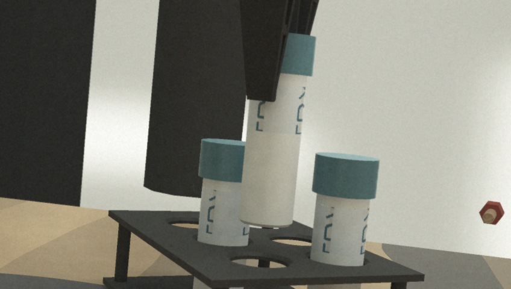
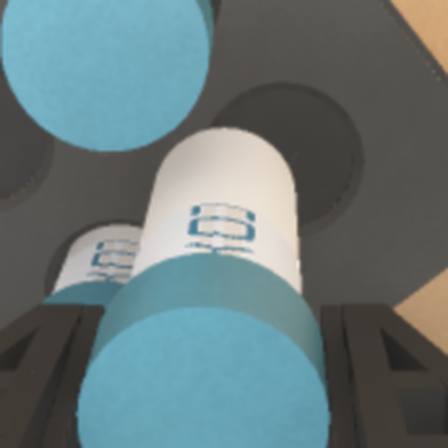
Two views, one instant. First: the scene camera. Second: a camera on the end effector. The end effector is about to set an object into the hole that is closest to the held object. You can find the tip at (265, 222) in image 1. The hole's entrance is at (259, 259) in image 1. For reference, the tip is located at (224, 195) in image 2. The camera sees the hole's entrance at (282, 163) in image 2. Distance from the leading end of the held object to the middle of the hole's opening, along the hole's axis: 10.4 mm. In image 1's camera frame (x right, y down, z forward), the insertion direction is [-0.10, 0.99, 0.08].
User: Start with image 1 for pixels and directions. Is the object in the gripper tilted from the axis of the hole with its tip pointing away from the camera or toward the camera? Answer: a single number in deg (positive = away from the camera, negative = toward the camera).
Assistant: 0.0
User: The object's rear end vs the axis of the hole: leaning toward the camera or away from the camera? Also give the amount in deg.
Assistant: 0.0 deg
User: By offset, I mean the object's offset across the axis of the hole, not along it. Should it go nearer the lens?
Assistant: Yes
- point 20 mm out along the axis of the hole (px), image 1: (265, 196)
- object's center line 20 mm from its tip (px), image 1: (270, 161)
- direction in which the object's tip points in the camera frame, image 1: [-0.10, 0.99, 0.08]
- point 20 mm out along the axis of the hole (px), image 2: (284, 212)
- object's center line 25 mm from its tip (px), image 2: (218, 267)
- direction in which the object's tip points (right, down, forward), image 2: [0.00, -0.44, 0.90]
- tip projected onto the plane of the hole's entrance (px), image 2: (227, 170)
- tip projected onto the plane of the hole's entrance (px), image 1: (261, 254)
